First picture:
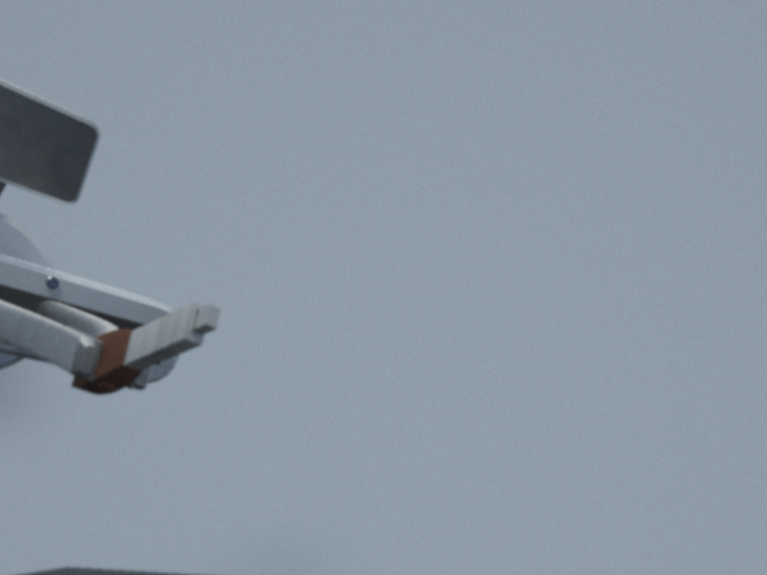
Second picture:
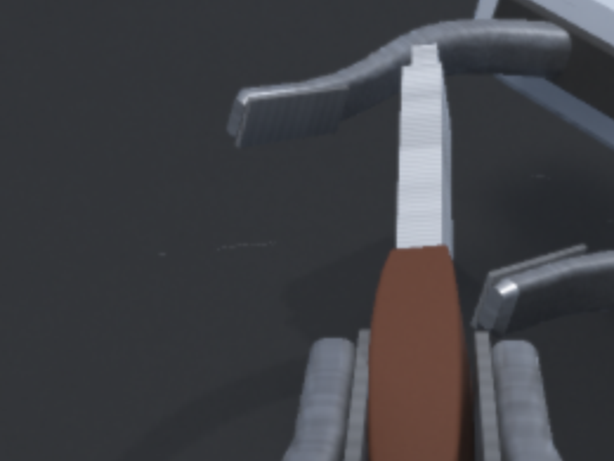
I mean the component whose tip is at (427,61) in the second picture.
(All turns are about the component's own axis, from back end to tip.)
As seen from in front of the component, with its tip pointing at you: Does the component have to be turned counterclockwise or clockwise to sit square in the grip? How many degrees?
Counterclockwise, 8°
